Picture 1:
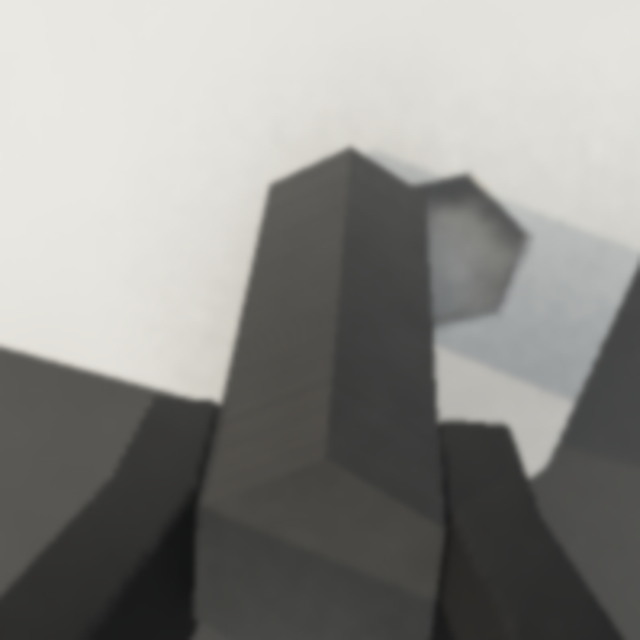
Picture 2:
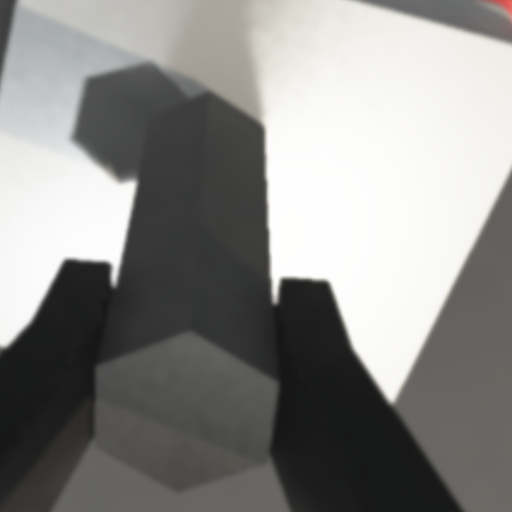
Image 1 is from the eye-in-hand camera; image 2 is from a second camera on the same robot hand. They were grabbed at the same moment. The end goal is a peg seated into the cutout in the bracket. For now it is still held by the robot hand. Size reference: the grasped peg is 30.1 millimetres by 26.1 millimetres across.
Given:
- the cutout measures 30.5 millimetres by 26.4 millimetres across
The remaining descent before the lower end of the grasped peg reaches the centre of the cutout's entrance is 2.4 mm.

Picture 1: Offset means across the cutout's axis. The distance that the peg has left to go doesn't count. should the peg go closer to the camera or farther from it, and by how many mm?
farther from the camera, 6 mm
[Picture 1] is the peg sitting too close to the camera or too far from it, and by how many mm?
too close to the camera, 6 mm
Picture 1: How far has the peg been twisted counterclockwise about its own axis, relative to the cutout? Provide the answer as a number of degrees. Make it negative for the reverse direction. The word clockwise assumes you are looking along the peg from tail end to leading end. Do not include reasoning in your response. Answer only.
+12
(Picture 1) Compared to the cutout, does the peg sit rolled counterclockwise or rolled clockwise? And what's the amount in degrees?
Counterclockwise, 12°
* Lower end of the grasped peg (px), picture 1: (343, 231)
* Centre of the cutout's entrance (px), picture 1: (438, 257)
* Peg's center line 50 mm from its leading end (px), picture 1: (332, 372)
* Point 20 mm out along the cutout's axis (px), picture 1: (442, 308)
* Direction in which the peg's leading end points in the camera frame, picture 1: [0.12, -0.49, 0.86]
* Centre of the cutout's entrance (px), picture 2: (134, 124)
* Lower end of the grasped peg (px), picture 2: (204, 152)
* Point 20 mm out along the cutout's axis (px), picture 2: (126, 160)
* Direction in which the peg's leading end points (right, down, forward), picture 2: [0.12, -0.49, 0.86]
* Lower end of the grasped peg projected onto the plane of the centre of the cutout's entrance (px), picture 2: (205, 148)
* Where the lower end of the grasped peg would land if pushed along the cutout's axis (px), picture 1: (344, 225)
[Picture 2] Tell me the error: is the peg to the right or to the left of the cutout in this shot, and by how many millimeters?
To the right, 17 millimeters
